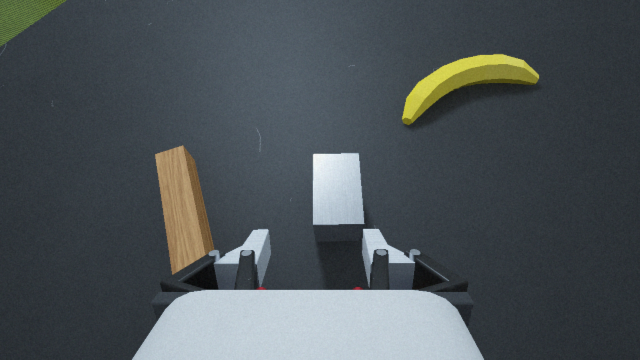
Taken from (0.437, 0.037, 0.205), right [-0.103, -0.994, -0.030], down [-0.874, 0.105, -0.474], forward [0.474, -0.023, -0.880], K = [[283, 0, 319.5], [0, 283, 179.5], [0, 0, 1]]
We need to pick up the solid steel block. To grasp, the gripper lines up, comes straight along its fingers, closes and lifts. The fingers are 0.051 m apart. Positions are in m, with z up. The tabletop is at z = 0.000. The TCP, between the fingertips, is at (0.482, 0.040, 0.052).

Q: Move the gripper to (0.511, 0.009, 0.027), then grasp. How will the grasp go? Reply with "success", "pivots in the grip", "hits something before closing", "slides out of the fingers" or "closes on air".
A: hits something before closing

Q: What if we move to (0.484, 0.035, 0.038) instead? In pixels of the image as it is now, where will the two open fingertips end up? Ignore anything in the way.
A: (280, 244) and (366, 244)

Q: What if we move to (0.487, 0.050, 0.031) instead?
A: (259, 245) and (341, 245)

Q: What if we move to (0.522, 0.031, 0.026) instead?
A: (288, 195) and (361, 194)

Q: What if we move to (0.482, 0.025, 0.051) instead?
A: (295, 239) and (387, 239)
